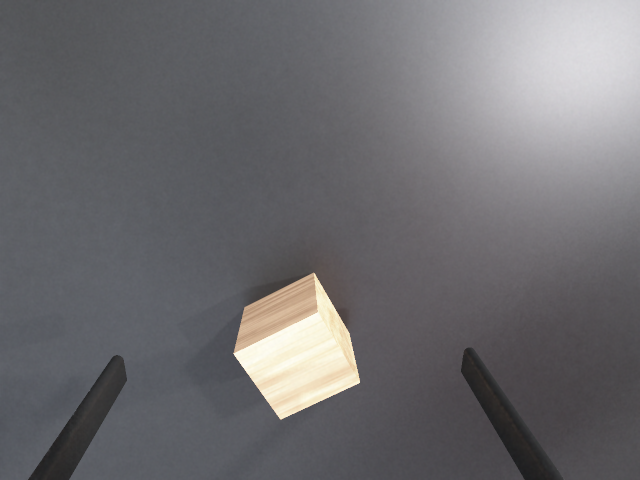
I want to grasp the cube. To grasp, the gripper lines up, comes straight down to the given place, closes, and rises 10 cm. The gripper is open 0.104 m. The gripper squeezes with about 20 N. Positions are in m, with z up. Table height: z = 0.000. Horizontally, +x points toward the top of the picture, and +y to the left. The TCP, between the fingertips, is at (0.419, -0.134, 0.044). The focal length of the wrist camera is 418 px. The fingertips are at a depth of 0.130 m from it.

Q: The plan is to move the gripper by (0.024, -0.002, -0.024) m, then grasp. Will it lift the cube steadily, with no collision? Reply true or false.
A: false
